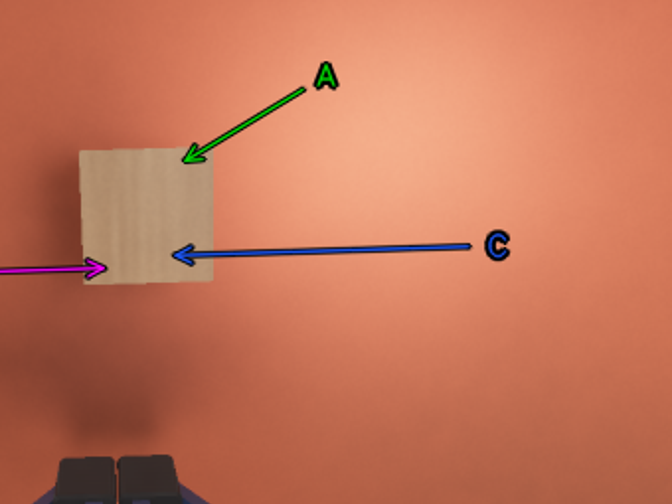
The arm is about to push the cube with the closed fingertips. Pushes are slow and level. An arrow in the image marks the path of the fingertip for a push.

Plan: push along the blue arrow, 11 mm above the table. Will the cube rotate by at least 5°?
Yes
